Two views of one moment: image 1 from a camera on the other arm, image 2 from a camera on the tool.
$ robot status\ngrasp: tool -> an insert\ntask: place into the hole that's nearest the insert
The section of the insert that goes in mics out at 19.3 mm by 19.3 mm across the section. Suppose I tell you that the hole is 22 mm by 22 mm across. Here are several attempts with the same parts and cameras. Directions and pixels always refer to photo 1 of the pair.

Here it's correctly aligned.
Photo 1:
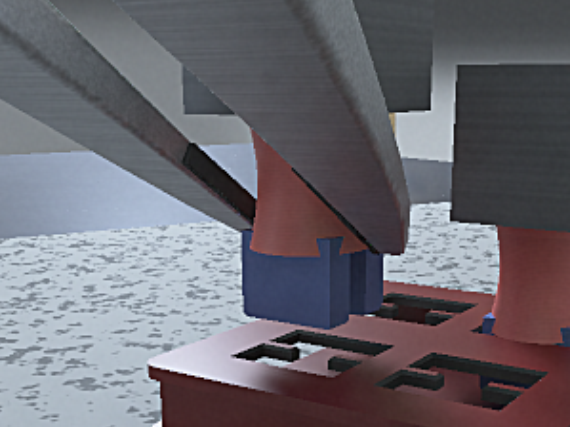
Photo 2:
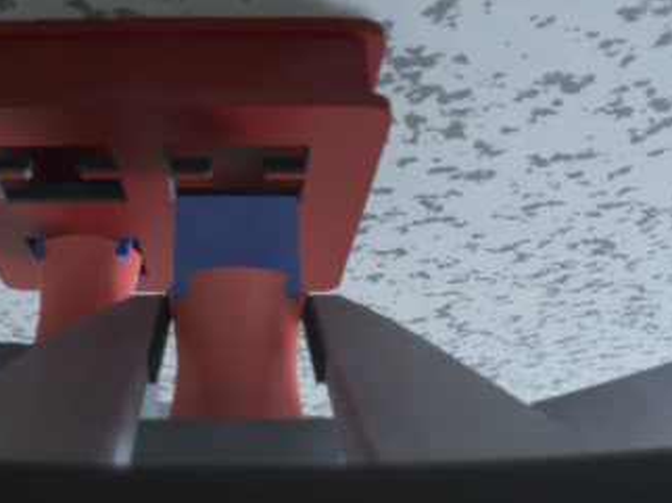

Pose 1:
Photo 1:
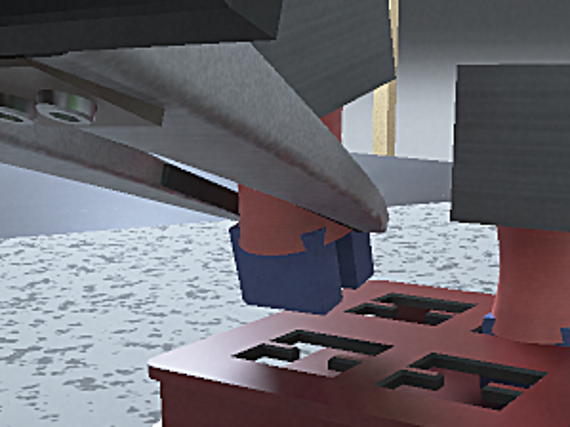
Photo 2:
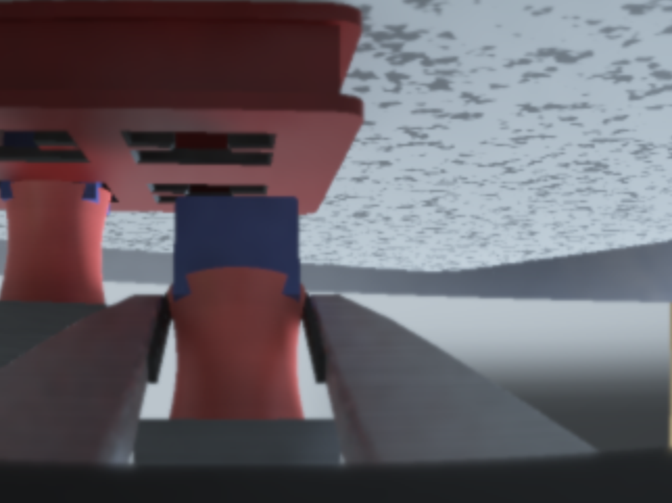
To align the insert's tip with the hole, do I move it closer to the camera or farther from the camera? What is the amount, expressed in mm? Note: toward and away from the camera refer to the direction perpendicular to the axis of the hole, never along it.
9.6 mm closer
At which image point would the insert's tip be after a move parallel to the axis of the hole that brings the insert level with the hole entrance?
x=310, y=337

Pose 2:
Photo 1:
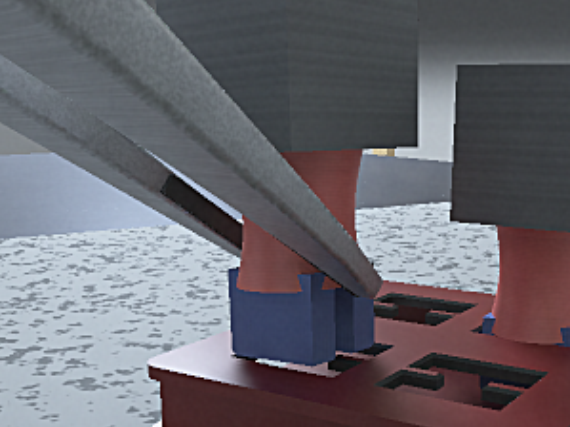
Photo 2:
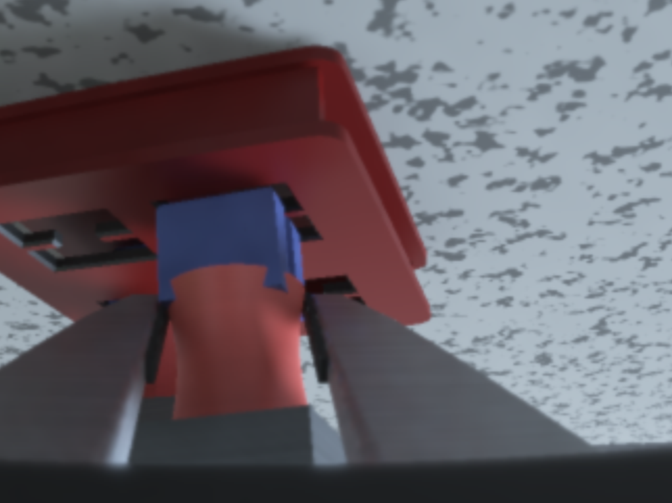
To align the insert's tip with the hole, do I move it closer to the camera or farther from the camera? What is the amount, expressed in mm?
3.4 mm farther
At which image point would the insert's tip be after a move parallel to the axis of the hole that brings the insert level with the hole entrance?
x=304, y=356

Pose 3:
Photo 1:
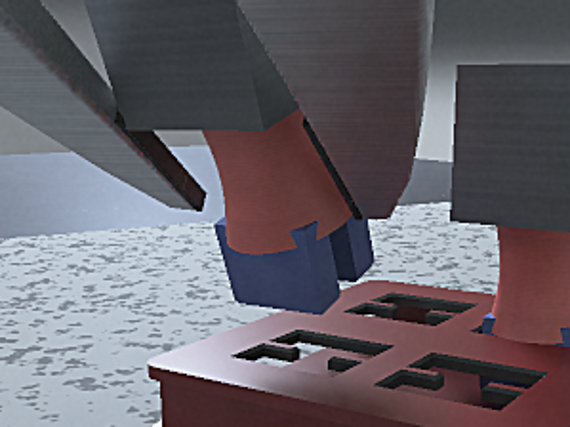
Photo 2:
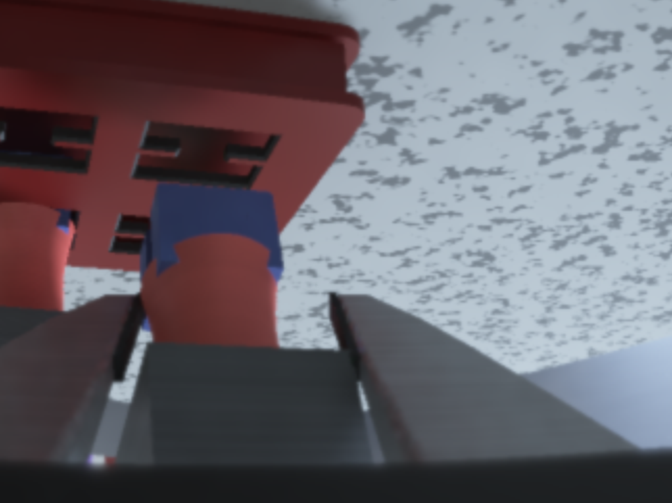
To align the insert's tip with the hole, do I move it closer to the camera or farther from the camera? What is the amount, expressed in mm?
2.4 mm farther
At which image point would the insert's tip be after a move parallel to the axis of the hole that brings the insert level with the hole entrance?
x=306, y=354
